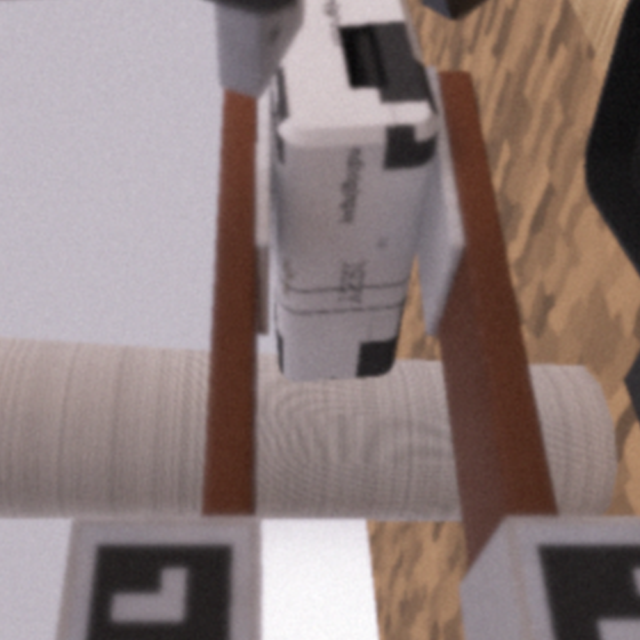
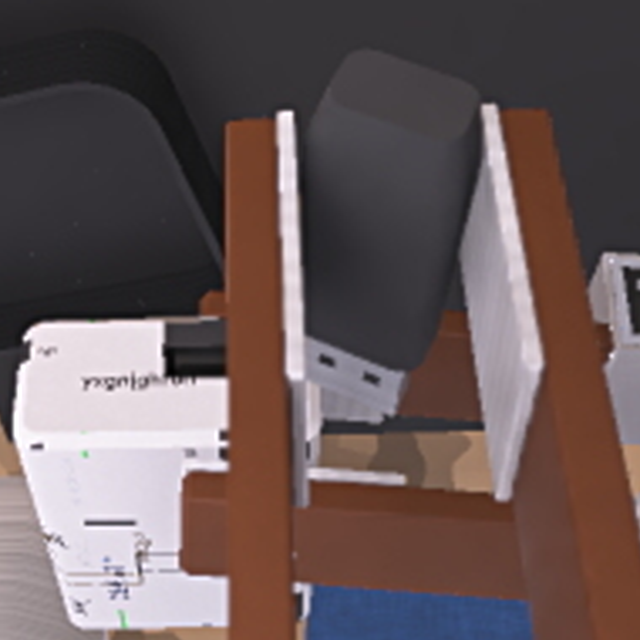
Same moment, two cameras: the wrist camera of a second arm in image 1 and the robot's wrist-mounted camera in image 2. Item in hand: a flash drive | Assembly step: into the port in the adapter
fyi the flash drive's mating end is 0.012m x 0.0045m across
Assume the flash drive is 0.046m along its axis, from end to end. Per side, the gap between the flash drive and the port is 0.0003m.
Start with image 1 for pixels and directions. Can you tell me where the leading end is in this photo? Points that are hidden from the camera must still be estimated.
x=263, y=54
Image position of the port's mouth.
x=362, y=55
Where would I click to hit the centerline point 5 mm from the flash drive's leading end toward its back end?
x=263, y=16
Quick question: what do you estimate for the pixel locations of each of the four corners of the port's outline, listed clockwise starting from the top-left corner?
x=336, y=25, x=374, y=23, x=389, y=88, x=349, y=90
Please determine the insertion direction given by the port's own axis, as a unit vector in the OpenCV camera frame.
[0.00, 0.69, 0.73]
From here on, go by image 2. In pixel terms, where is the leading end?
x=351, y=382
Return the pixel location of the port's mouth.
x=211, y=362
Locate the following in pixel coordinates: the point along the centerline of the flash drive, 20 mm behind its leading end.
x=371, y=275
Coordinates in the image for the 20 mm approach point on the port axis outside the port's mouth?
x=205, y=268
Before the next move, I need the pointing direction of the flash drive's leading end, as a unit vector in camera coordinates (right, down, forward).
[-0.05, 0.64, 0.77]
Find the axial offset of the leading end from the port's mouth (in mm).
15.7
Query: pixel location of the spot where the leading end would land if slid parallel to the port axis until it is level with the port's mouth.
x=345, y=451
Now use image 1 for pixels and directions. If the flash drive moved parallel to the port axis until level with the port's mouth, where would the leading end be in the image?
x=265, y=158
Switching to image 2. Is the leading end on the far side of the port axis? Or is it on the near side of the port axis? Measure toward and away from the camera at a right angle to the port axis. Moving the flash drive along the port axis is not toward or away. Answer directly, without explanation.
Near side
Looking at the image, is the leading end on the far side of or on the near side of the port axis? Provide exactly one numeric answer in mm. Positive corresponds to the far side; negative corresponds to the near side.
-13.0
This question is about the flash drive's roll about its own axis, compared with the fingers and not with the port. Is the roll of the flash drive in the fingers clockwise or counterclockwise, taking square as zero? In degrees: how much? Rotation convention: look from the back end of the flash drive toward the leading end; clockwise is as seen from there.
26° clockwise
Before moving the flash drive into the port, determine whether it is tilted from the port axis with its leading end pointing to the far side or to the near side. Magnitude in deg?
1° to the near side
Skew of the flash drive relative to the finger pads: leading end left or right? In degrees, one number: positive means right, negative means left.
-5
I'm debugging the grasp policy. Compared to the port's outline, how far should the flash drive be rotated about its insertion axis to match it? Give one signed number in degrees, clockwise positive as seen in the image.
-26°
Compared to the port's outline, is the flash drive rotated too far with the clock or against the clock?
with
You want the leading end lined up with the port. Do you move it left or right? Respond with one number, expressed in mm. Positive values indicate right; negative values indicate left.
-17.1
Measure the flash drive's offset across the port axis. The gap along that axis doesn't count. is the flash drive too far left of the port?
no
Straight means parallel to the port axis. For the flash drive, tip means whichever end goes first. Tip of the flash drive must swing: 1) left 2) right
2
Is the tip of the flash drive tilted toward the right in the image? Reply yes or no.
no
